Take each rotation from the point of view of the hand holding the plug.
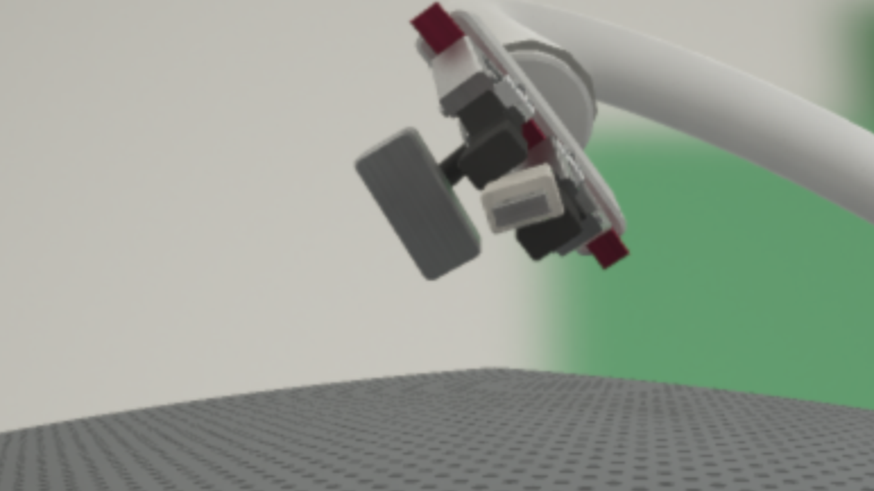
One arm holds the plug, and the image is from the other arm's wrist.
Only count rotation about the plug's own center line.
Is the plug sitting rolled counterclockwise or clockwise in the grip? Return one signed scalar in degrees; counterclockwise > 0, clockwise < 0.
19
